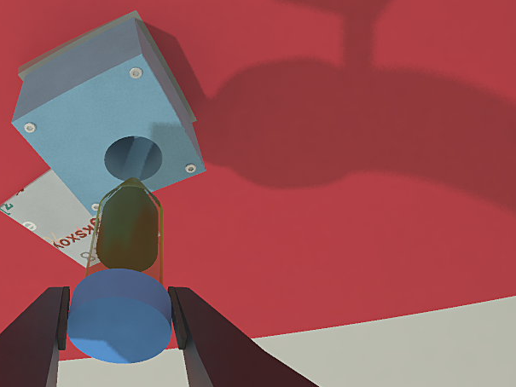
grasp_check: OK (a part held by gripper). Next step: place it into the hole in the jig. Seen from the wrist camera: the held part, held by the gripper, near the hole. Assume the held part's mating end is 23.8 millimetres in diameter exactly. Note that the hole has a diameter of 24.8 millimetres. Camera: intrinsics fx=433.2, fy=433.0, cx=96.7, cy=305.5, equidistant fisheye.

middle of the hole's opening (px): [133, 159]
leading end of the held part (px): [133, 183]
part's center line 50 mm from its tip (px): [125, 267]
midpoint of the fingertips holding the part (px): [118, 291]
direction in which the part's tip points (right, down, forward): [0.11, -0.74, 0.67]
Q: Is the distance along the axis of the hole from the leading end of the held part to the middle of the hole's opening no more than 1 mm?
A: no
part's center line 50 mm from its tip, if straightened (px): [141, 283]
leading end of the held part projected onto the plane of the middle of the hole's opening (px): [131, 160]
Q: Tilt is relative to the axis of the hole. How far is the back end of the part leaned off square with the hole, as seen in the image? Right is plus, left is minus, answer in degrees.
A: -5.3°
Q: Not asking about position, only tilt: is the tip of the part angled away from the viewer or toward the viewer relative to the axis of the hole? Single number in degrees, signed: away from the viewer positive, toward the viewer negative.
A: 9.4
